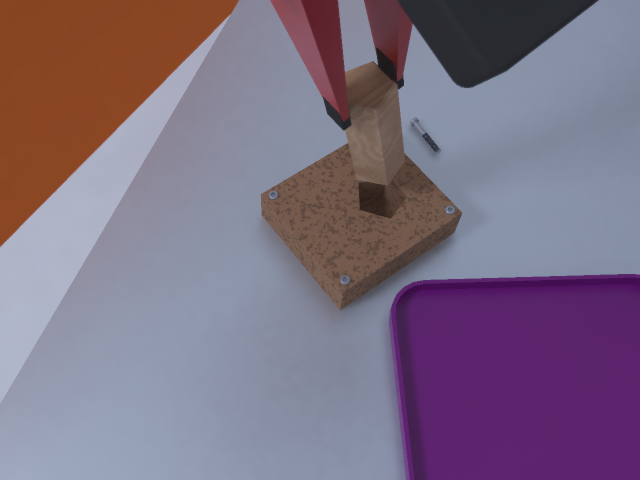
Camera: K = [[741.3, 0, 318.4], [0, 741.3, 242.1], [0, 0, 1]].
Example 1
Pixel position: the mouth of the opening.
[380, 196]

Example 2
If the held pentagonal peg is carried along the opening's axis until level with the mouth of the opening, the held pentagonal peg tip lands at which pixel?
[373, 187]

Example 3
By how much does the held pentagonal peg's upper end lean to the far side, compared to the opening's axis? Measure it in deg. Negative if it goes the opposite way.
-9

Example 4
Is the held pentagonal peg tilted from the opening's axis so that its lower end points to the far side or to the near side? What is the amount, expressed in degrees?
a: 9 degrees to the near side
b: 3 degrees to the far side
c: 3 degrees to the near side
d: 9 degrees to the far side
d

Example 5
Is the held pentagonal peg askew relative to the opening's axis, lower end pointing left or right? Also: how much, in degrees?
10 degrees right

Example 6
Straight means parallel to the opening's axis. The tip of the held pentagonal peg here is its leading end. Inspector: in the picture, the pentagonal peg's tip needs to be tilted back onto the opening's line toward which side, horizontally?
Left

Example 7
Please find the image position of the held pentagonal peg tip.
[378, 164]

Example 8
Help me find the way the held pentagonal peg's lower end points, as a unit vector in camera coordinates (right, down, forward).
[0.15, 0.38, 0.91]

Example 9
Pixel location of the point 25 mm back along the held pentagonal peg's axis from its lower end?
[374, 142]

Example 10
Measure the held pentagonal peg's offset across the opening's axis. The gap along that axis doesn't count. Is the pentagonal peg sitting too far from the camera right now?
Yes

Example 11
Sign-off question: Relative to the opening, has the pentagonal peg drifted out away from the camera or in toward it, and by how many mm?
Out away from the camera, 5.3 mm
